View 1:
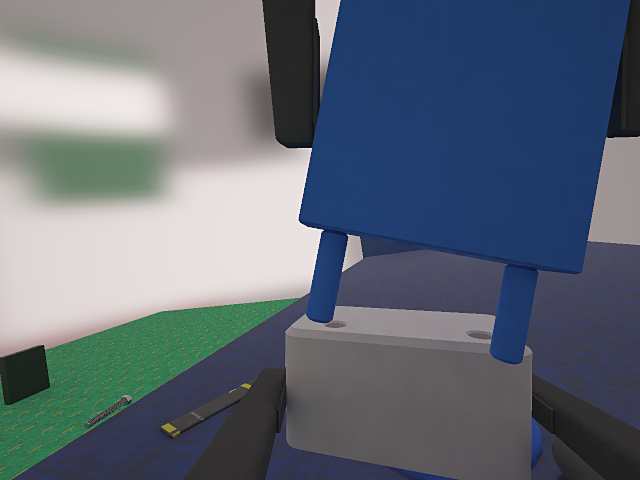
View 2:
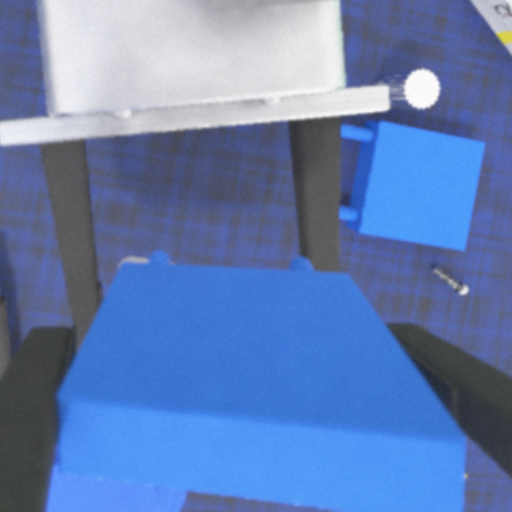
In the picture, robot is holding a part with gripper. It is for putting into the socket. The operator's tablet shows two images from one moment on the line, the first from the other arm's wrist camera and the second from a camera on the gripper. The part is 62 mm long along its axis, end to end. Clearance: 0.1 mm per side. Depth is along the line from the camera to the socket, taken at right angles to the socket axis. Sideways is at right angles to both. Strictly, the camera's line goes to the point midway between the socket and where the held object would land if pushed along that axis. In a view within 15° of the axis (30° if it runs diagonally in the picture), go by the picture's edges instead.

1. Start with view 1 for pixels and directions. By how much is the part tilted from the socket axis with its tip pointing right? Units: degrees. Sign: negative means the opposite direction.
-10

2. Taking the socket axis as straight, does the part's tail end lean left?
no

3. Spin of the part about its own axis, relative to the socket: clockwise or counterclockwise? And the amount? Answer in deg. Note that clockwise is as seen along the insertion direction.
10° counterclockwise

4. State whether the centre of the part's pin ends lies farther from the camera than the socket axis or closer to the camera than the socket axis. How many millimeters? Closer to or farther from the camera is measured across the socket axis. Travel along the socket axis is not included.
17.1 mm closer

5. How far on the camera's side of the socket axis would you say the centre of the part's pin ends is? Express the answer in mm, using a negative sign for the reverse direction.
+17.1

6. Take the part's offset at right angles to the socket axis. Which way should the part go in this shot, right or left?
It should go left.

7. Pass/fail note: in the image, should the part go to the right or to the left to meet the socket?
To the left

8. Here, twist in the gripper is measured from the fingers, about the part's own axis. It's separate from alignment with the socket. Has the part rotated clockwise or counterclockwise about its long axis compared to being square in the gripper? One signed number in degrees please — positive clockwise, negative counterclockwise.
0

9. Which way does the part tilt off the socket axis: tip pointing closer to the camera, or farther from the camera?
closer

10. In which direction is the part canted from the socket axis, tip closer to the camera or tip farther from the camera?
closer

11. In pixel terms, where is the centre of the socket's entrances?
[403, 329]

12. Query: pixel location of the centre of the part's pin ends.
[409, 339]

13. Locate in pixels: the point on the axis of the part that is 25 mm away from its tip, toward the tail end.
[436, 194]

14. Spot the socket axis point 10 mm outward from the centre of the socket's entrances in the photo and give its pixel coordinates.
[403, 284]

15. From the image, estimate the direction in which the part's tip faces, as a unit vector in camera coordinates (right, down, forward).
[-0.19, 0.98, -0.02]

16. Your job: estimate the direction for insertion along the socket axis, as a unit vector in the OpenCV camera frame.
[0.01, 1.00, 0.03]

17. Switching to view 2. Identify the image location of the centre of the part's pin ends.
[228, 262]

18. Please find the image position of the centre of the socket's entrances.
[217, 330]

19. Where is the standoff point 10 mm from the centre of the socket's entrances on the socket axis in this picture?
[226, 350]

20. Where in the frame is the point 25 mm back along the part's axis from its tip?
[232, 310]

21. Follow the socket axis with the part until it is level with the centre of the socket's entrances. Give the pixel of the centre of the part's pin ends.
[224, 258]

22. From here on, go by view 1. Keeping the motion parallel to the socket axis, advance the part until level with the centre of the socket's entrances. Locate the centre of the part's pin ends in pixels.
[409, 360]
